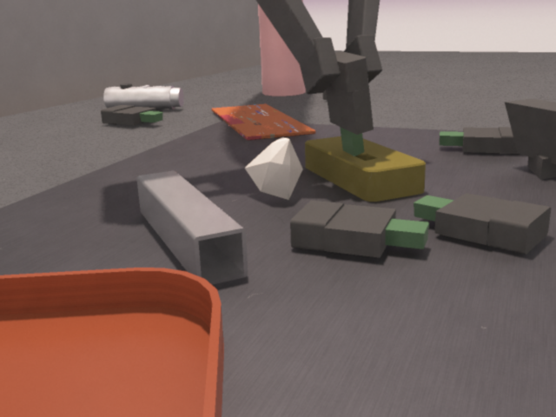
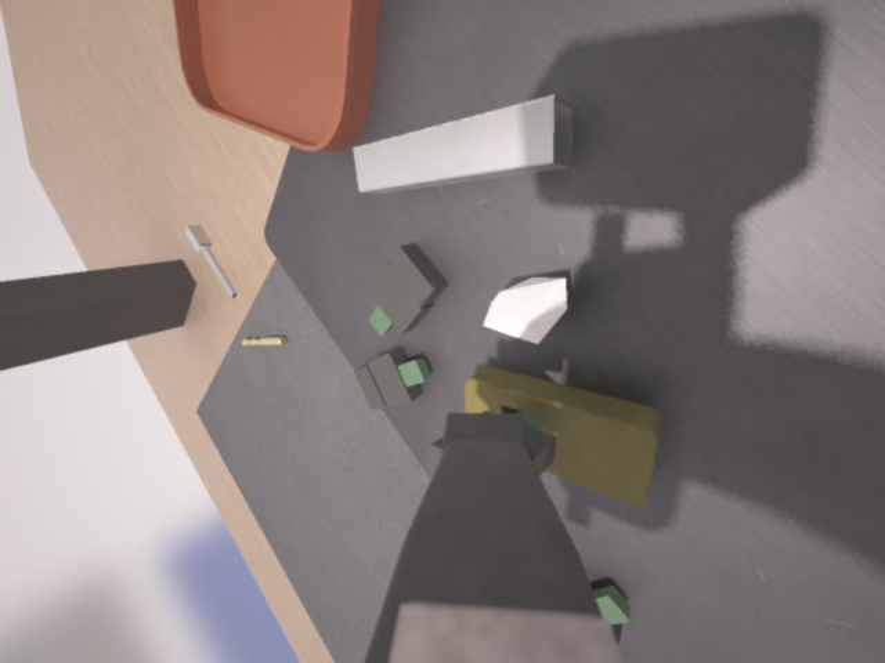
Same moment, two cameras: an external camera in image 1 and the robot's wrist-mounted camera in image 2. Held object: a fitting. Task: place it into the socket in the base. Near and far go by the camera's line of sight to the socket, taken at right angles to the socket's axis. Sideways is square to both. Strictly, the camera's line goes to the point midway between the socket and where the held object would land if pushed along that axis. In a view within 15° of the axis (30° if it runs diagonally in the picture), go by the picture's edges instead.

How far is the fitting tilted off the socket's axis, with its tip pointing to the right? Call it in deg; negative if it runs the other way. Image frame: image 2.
+7
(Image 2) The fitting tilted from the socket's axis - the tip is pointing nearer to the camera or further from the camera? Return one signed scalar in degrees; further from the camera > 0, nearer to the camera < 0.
+7
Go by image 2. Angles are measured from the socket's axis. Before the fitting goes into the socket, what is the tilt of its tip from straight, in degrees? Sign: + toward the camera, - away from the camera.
-7°
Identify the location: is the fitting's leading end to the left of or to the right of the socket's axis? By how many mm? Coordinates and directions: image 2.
Right, 7.1 mm
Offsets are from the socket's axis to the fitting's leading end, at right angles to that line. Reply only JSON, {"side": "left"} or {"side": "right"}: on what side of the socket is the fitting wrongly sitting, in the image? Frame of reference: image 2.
{"side": "right"}
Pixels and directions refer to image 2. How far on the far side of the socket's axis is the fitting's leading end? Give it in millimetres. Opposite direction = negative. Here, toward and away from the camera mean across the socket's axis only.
-6.1
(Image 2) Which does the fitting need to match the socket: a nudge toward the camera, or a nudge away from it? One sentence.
It needs a nudge away from the camera.
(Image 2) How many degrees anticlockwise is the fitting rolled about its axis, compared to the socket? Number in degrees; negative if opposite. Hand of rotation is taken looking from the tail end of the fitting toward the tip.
0
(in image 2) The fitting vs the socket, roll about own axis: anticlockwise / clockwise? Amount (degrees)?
0 degrees
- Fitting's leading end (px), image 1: (354, 151)
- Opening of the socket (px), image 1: (365, 156)
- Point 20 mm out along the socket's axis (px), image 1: (365, 120)
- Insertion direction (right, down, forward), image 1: [0.03, 0.95, 0.32]
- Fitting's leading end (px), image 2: (533, 421)
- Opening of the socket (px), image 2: (514, 417)
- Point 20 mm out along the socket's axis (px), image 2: (493, 441)
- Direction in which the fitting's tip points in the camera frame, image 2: [0.62, -0.12, 0.78]
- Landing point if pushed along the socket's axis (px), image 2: (534, 420)
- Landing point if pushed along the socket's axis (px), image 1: (354, 153)
